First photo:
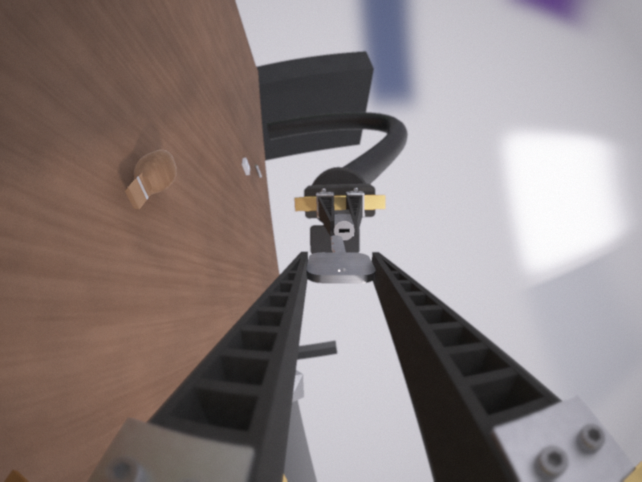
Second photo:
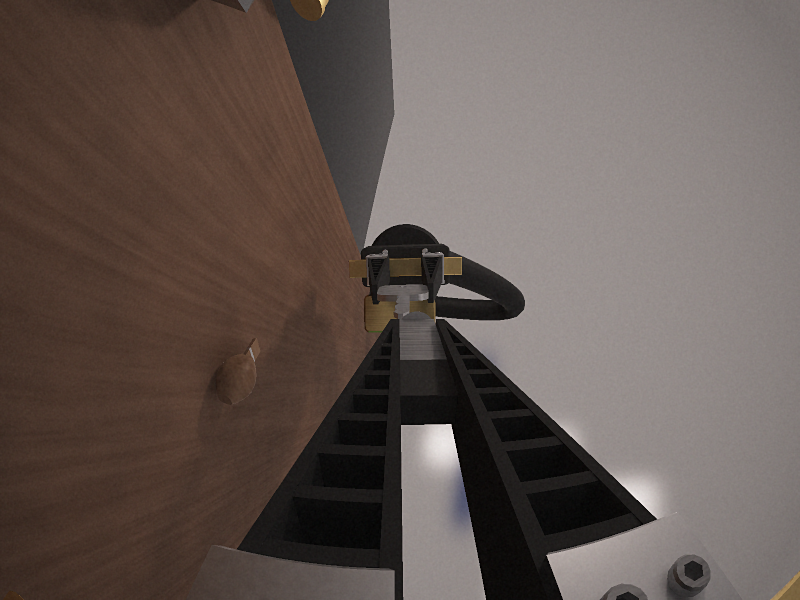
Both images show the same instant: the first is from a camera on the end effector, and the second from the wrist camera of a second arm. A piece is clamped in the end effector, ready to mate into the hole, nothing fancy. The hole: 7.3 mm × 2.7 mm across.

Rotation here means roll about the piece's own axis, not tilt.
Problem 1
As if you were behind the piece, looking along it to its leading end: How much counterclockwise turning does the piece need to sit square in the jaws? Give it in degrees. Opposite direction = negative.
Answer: 0
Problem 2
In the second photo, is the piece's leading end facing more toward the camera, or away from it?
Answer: Toward
